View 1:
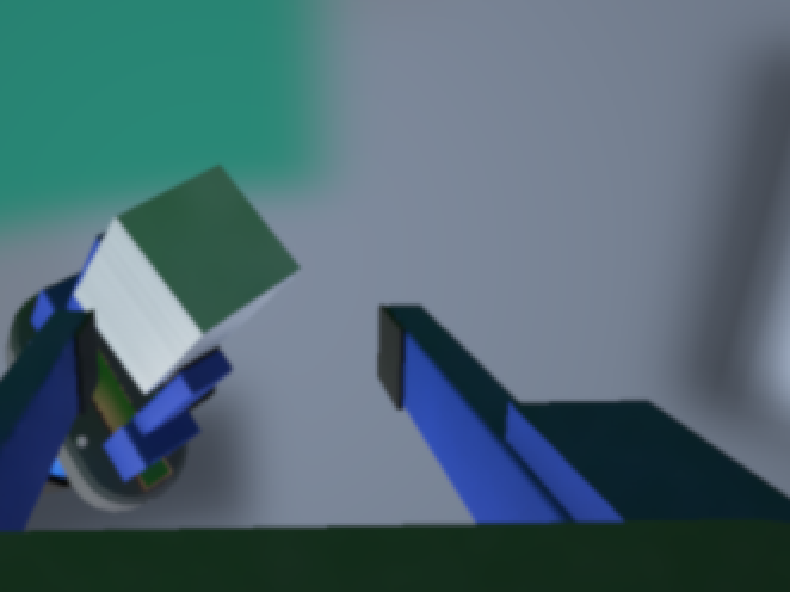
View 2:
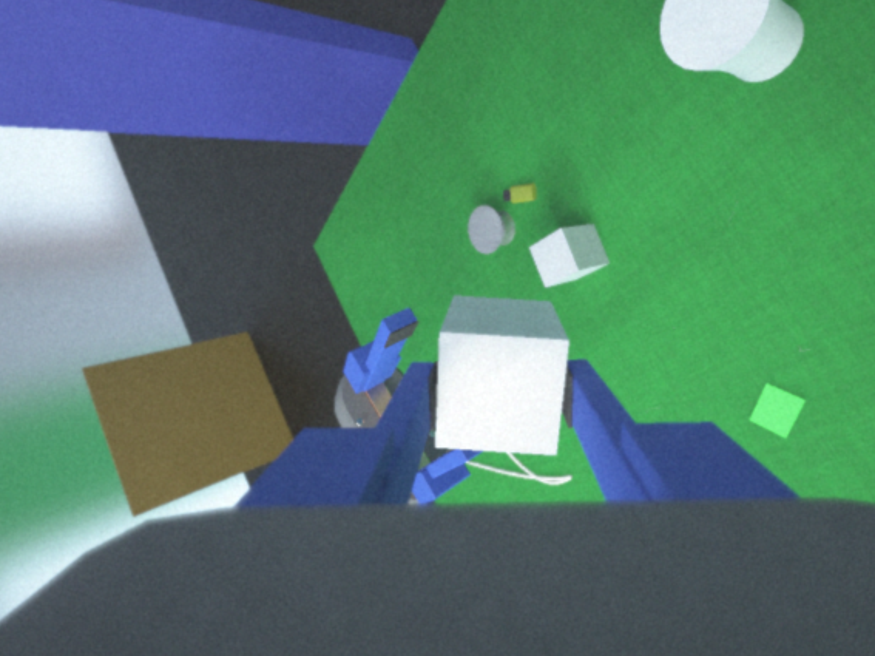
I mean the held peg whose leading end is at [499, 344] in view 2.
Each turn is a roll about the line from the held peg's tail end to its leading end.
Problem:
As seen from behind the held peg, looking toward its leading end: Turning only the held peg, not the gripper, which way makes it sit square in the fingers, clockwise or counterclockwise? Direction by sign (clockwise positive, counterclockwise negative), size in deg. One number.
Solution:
-4
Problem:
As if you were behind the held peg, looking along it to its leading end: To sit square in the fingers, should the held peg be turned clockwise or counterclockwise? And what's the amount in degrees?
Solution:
Counterclockwise, 4 deg
